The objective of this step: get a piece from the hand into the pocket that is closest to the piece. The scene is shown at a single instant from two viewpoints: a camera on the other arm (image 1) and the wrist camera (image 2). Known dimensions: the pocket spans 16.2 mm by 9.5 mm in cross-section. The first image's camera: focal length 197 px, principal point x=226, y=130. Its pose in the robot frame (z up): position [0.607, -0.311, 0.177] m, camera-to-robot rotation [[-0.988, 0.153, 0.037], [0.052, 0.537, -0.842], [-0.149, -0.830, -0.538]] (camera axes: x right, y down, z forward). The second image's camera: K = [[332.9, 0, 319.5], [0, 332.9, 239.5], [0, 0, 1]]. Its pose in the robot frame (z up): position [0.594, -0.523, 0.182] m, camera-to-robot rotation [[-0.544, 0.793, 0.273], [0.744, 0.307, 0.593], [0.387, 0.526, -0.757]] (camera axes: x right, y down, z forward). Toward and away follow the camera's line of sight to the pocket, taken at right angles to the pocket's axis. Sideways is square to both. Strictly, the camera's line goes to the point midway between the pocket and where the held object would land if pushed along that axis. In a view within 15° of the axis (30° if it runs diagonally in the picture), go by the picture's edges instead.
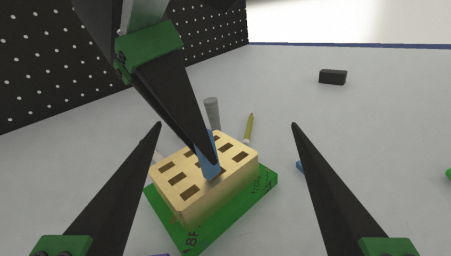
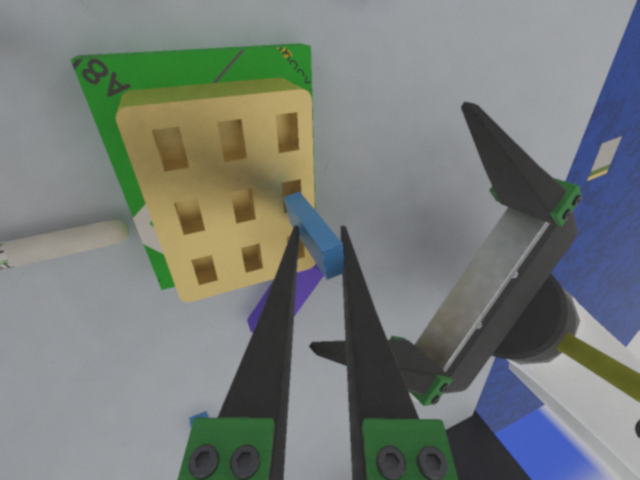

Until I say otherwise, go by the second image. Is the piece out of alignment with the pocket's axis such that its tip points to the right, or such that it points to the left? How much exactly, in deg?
0°

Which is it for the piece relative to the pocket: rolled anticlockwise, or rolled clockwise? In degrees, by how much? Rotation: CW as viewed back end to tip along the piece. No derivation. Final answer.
8° anticlockwise

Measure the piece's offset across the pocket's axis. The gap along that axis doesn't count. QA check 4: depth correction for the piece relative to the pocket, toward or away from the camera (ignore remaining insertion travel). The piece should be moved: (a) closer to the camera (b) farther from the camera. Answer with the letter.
a

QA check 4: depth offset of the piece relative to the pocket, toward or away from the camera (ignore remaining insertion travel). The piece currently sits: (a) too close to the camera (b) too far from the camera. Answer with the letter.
b

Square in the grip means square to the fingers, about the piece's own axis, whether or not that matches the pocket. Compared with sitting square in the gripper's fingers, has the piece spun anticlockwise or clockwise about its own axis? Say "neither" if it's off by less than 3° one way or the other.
anticlockwise

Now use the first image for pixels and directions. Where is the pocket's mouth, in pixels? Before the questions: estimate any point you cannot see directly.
x=217, y=173

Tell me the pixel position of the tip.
x=212, y=174

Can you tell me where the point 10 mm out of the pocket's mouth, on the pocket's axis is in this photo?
x=215, y=165

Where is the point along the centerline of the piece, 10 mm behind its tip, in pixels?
x=210, y=166

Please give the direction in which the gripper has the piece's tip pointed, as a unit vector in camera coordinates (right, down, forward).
[0.15, 0.83, 0.54]

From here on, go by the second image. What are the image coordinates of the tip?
x=294, y=207

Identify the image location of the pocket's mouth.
x=292, y=196

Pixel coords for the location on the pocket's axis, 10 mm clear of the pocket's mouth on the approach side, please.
x=299, y=205

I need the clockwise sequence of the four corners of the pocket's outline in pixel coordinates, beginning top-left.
x=281, y=182, x=300, y=179, x=302, y=209, x=284, y=213

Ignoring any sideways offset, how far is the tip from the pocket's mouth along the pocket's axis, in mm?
2.3 mm

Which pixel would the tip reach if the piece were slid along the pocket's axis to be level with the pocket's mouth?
x=293, y=205

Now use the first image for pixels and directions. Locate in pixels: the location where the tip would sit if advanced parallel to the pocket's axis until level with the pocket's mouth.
x=212, y=176

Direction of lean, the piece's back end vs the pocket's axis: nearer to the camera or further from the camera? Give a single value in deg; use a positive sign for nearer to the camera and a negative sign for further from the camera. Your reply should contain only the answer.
0
